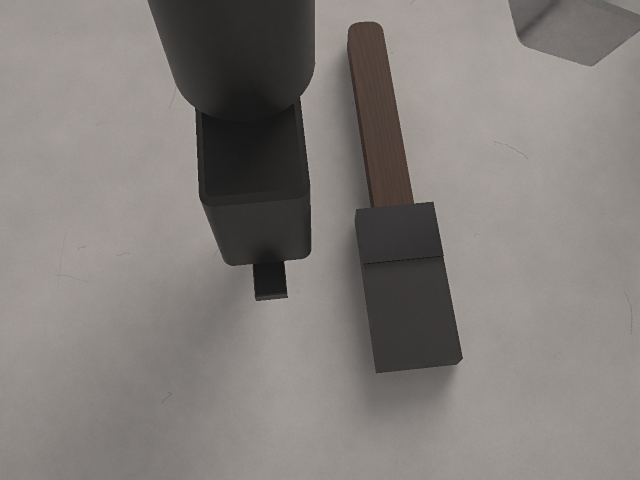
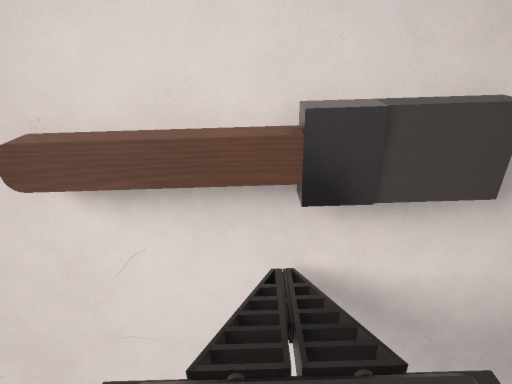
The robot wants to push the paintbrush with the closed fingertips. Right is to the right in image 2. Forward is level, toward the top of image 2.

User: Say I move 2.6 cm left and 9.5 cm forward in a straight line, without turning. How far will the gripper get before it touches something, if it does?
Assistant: About 4.3 cm
